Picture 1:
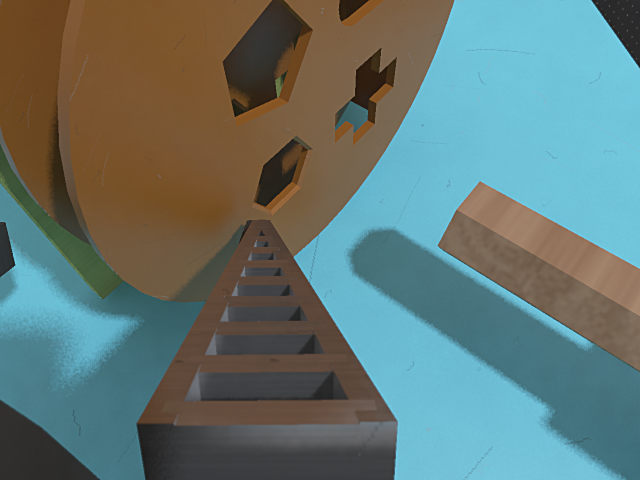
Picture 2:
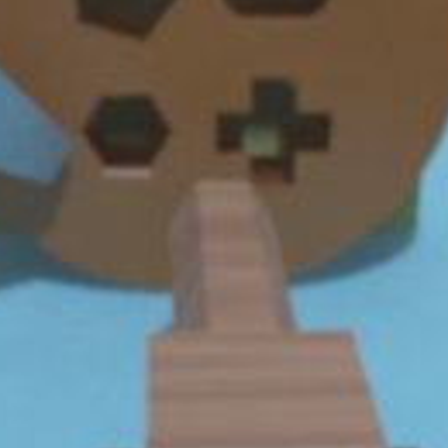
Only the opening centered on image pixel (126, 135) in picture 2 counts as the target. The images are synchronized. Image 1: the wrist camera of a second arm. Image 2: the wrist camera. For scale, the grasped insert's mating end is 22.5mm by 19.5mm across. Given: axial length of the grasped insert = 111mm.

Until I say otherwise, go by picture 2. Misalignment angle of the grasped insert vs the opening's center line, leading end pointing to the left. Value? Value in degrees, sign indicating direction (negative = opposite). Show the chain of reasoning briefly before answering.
Leading end at [221, 222]
50 mm back along its center line: [236, 333]
If it were straight, that would be at [236, 333]
The difference has a component of 0.0 px to the left
At about 5.56 px/mm, that's 0.0 / 5.56 = 0.0 mm
Its rear end leans asin(0.0 / 50) = 0° that way
=> 0

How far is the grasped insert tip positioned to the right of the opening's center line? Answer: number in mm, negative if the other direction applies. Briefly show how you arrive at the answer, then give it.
Leading end at [221, 222], opening at [126, 135]
Gap along the axis ≈ 42.5 mm
Pushed straight in, it lands at [212, 155]
Its miss has a component of 85.8 px to the right
Scale that way ≈ 3.97 px/mm
Offset = 85.8 / 3.97 = 21.6 mm
=> 21.6

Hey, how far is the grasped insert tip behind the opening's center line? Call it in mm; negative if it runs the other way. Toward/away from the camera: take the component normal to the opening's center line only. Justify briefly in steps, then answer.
Picture 2: leading end at [221, 222], opening at [126, 135]
Picture 1: leading end at [460, 217], opening at [283, 177]
Let g be the gap along the axis, d the offset away from picture 2's camera, and s the offset to the right in picture 2
s ≈ 21.6 mm
In picture 2 it looks 17.6 mm out along the axis: 0.33 g + 0.94 d - 0.11 s = 17.6
In picture 1 it looks 44.9 mm out along the axis: 0.89 g + 0.41 d + 0.21 s = 44.9
Solving: g = 42.4 mm, d = 6.4 mm
=> 6.4
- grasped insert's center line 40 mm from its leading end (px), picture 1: [607, 303]
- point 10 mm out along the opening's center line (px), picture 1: [312, 195]
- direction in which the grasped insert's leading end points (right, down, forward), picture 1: [-0.77, -0.53, 0.36]
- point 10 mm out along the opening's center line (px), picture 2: [125, 148]
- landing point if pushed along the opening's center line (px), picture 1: [334, 143]
